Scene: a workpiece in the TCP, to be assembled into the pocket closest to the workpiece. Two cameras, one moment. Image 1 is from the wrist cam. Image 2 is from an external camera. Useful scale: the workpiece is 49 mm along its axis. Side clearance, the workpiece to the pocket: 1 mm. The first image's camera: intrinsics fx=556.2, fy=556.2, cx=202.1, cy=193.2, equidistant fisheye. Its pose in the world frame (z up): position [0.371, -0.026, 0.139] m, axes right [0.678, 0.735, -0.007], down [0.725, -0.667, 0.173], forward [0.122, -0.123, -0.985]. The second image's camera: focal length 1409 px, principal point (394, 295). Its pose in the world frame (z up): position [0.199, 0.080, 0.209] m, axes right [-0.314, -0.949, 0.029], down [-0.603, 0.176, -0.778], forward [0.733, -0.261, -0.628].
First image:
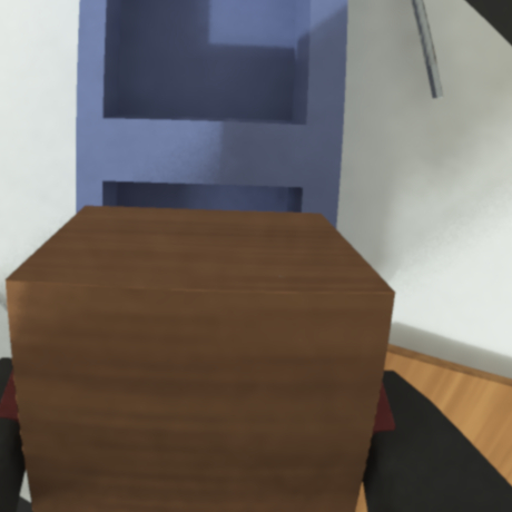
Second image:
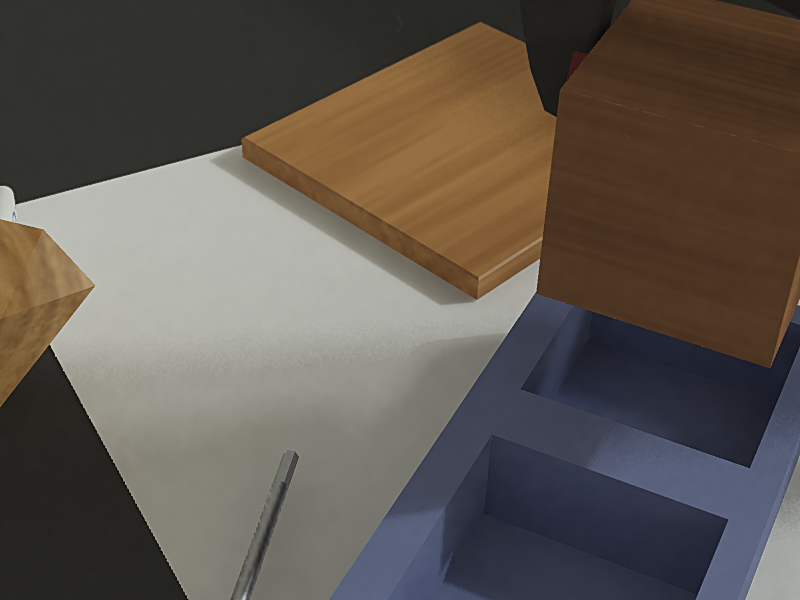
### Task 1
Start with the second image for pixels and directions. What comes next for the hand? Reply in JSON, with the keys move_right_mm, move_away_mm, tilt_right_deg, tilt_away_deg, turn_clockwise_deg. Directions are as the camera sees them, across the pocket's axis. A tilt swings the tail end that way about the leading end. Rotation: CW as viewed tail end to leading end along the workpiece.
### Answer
{"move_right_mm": 0.3, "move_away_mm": -0.3, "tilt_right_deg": 0, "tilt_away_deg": 0, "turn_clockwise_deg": 0}
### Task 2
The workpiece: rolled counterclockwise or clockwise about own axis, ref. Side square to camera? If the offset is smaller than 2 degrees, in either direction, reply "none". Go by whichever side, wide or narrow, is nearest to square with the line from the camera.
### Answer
Clockwise
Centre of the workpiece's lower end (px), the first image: (199, 320)
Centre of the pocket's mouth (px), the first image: (199, 280)
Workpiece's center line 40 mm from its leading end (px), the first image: (195, 419)
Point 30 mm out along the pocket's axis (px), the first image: (197, 325)
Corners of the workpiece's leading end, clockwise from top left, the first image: (85, 205), (320, 212), (300, 415), (92, 408)
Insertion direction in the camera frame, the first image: [0.01, -0.17, 0.98]
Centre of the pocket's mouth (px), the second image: (668, 357)
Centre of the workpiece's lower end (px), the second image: (685, 264)
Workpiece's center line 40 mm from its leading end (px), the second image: (717, 104)
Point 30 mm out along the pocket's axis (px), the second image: (689, 251)
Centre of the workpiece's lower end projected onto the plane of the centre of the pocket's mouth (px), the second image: (667, 356)
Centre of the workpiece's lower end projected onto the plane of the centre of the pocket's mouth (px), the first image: (200, 281)
